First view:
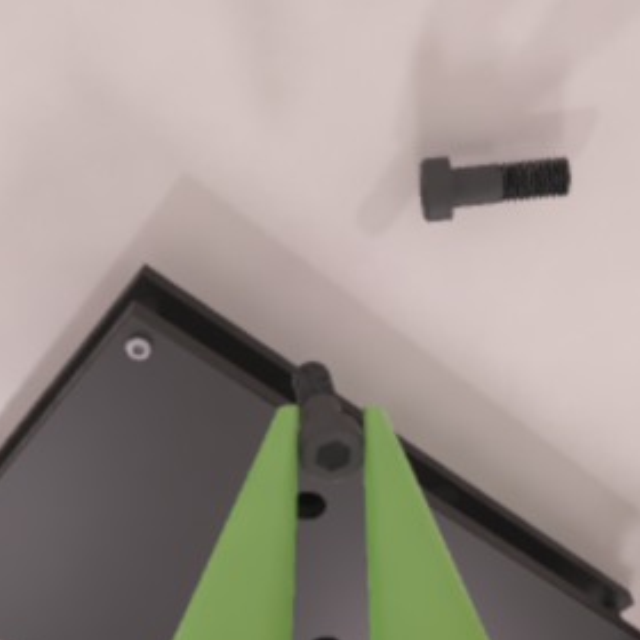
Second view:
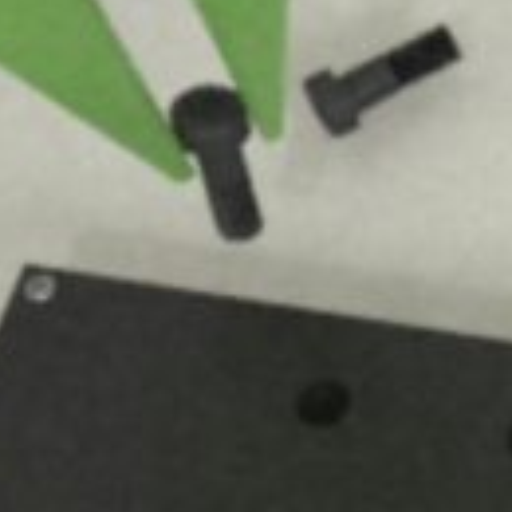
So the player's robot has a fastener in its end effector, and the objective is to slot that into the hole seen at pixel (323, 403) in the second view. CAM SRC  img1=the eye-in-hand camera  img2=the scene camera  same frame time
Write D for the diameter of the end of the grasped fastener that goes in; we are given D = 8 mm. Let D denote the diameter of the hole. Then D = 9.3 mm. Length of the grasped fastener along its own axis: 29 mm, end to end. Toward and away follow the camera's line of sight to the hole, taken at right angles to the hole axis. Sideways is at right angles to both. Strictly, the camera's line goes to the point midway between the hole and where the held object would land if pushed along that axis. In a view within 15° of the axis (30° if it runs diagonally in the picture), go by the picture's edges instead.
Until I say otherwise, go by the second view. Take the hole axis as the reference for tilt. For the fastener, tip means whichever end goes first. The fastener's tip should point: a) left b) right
b

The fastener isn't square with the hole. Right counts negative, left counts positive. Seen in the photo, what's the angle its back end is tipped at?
-7°

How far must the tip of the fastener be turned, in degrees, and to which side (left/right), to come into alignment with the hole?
7 degrees, right

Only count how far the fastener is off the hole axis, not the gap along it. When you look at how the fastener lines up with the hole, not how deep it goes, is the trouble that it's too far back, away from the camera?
Yes

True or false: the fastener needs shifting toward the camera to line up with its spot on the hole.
True

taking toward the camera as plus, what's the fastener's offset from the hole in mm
-38 mm

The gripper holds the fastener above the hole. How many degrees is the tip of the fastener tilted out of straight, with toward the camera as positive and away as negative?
+5°
